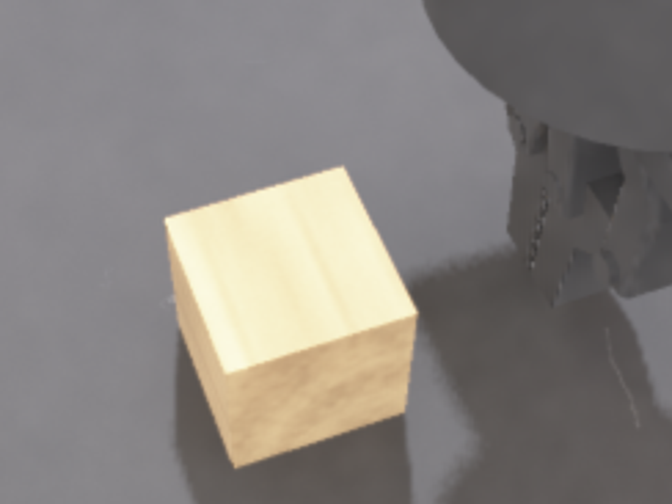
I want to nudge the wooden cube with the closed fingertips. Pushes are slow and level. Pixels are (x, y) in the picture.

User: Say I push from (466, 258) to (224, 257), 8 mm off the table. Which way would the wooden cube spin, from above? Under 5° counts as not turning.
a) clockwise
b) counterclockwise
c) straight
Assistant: b
